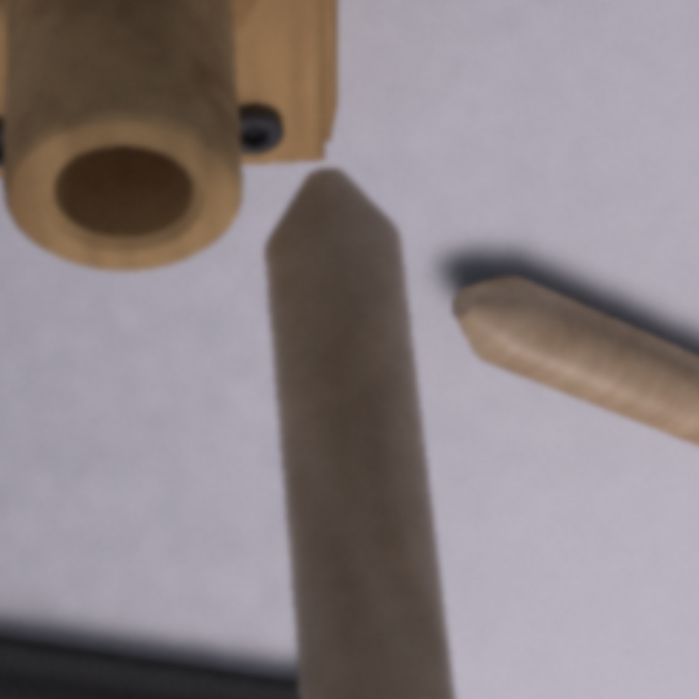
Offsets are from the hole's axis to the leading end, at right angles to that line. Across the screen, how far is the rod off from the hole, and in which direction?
12 mm to the right

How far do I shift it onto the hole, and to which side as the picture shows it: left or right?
12 mm to the left

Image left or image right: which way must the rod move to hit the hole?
Image left

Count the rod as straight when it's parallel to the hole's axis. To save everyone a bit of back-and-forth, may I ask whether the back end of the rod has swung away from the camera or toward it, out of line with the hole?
Away

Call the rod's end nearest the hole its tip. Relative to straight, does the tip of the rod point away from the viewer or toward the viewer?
toward

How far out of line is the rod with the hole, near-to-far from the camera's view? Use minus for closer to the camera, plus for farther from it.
-2 mm
